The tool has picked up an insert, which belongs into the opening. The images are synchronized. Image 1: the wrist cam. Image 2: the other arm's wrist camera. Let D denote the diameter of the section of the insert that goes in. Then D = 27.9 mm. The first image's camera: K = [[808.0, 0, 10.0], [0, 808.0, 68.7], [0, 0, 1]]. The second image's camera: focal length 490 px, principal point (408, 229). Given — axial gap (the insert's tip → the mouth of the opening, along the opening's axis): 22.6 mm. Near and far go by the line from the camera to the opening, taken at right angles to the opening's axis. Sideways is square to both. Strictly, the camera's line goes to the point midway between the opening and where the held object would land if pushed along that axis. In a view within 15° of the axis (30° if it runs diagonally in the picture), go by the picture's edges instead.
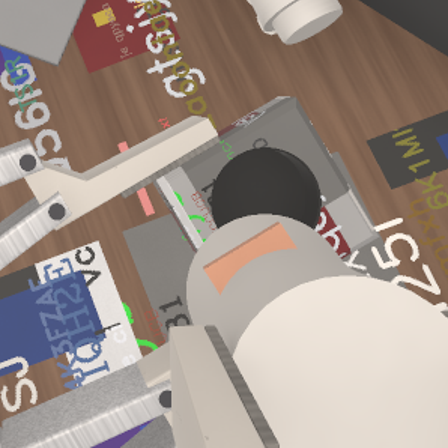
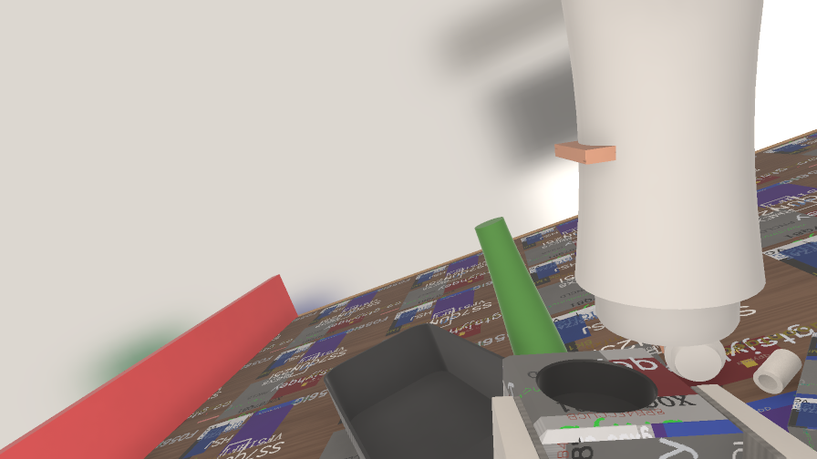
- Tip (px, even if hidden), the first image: (259, 284)
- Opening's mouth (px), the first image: (266, 202)
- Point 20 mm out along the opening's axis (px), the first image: (291, 215)
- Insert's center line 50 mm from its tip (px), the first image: (310, 347)
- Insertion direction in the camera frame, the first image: [0.01, 0.01, 1.00]
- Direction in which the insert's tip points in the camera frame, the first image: [0.13, 0.04, 0.99]
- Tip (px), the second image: (663, 317)
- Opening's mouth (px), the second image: (594, 383)
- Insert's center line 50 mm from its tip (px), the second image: (658, 82)
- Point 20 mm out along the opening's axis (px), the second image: (594, 308)
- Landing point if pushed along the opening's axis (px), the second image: (661, 412)
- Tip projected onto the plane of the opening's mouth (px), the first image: (233, 262)
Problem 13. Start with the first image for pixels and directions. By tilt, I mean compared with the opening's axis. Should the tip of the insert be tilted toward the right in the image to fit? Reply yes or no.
no
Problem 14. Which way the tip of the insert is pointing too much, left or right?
It points too much to the right.
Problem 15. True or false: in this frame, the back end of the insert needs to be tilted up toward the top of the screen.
False
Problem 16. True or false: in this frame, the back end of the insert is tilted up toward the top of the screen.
True
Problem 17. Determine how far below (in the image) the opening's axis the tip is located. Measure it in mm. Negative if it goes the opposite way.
15.9
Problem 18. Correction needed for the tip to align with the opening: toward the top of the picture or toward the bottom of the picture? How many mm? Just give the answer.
Up, 15.9 mm
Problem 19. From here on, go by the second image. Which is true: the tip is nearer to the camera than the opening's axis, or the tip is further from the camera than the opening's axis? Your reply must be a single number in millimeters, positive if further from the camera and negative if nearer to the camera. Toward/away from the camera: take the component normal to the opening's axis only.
-10.4
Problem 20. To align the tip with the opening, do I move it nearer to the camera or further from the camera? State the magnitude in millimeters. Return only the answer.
Further, 10.4 mm
